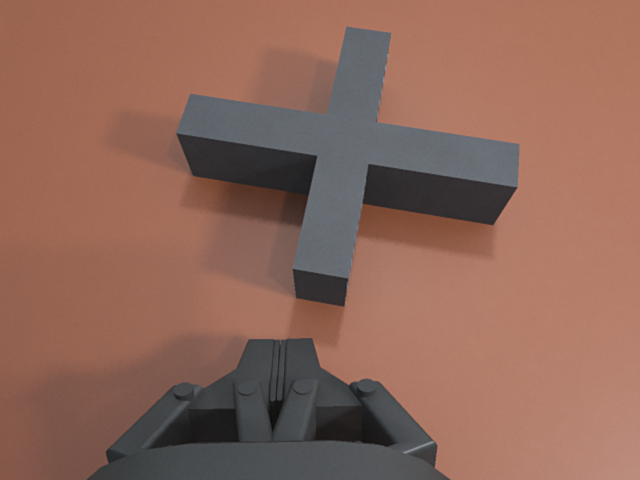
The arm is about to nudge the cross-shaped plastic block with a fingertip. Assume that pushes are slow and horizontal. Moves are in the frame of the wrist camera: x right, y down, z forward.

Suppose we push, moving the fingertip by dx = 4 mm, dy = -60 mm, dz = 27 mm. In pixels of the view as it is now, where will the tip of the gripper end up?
[300, 163]

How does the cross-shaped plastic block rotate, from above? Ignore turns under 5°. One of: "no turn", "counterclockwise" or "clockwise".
clockwise

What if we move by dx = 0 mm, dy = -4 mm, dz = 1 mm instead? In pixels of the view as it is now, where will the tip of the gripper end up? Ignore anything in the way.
[281, 347]
